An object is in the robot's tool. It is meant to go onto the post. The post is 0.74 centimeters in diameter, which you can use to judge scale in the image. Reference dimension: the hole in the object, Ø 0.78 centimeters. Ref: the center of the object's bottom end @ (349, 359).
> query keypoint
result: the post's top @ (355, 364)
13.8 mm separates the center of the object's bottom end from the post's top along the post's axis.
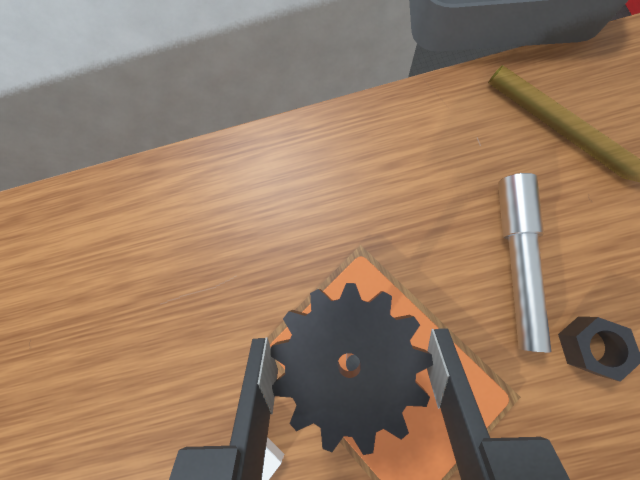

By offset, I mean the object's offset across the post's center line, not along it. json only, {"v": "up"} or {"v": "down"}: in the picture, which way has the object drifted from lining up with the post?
{"v": "up"}
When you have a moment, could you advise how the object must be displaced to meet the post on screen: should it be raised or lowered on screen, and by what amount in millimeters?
Lowered, 4 mm
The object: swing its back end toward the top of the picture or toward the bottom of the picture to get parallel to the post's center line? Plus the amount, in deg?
3 degrees up
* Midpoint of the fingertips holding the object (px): (349, 350)
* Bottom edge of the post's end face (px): (355, 374)
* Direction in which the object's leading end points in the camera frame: [0.09, 0.16, 0.98]
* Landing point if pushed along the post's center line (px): (349, 354)
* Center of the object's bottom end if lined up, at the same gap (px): (356, 371)
